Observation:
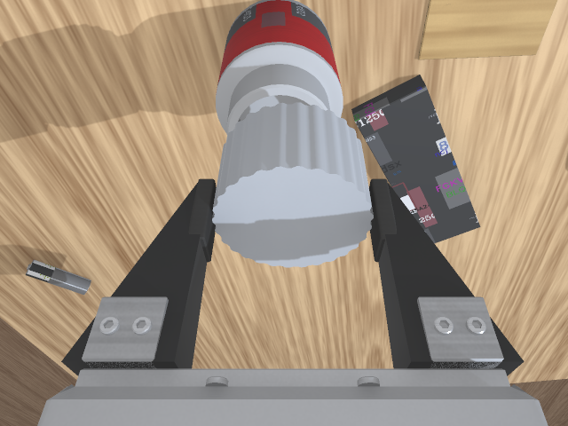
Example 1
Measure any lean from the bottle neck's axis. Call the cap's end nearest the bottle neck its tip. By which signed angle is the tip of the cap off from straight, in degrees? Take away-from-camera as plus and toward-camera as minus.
-5°
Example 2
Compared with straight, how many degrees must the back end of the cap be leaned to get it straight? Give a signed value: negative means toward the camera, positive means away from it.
-5°
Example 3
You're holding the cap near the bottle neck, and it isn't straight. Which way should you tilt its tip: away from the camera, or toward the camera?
away
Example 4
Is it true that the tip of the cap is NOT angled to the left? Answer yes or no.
yes
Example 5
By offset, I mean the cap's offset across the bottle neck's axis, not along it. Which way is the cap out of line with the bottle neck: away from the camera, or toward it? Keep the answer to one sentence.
It is out of line toward the camera.
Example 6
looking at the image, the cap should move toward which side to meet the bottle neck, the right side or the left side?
the left side
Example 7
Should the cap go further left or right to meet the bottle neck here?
left
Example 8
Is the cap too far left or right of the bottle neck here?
right
